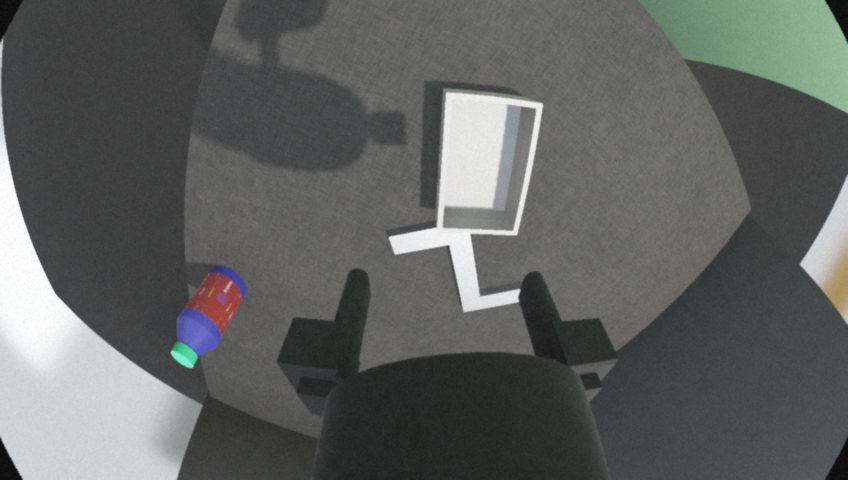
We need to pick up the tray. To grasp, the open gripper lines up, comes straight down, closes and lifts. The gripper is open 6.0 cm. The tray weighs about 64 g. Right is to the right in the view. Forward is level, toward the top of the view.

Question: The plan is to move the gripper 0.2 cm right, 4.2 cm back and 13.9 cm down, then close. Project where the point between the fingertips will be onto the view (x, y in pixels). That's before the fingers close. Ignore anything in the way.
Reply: (437, 210)

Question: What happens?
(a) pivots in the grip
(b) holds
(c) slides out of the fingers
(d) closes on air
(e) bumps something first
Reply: e
